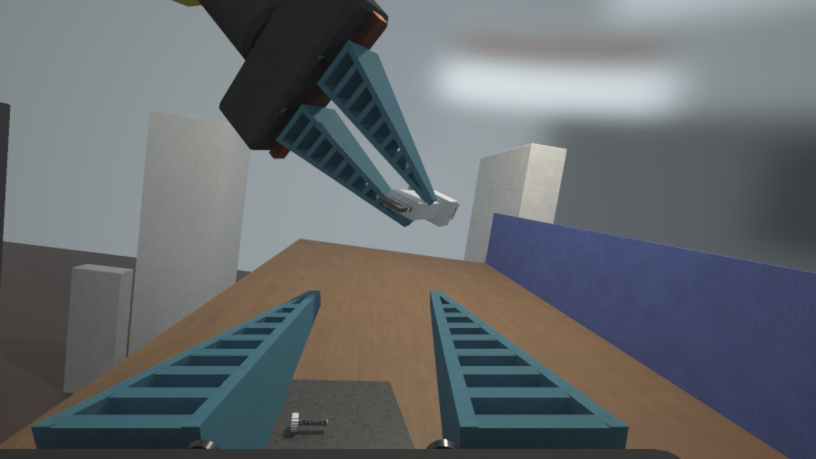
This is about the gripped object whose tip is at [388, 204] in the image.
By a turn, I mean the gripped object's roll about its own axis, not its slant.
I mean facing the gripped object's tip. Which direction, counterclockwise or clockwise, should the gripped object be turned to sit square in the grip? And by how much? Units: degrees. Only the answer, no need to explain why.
25 degrees clockwise

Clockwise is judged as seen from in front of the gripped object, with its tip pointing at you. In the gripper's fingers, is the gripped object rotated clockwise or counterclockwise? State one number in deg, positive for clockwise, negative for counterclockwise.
-25

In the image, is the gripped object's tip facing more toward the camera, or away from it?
Toward

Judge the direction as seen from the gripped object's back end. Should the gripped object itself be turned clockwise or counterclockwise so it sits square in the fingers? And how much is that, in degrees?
25 degrees counterclockwise
